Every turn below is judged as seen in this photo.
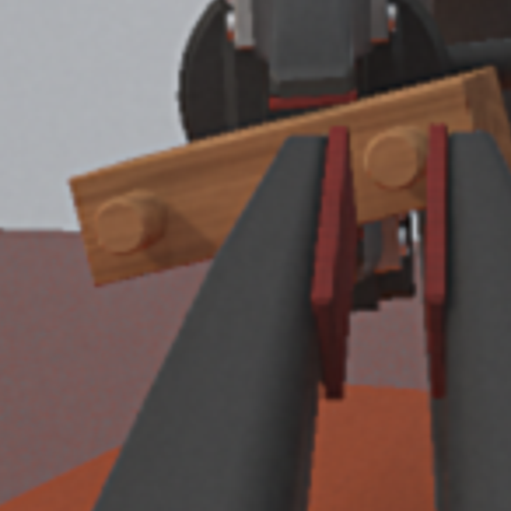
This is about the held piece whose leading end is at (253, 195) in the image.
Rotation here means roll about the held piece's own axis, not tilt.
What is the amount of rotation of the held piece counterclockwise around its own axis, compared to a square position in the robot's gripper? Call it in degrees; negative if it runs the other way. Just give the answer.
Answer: +12

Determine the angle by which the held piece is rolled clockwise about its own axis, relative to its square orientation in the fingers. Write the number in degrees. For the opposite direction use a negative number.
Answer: -12
